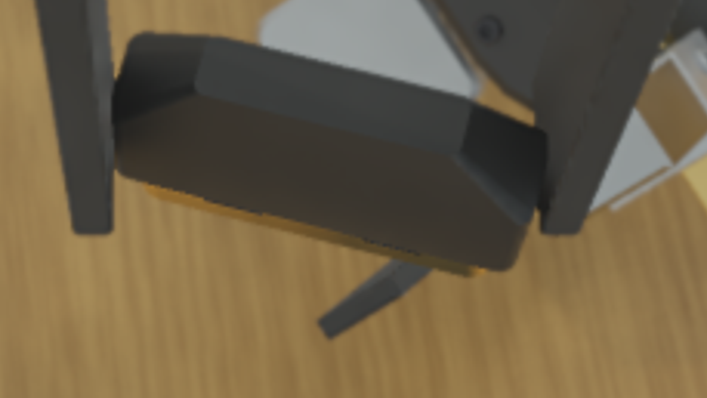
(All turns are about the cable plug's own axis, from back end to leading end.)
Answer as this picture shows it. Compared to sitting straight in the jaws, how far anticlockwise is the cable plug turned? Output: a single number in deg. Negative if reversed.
-15
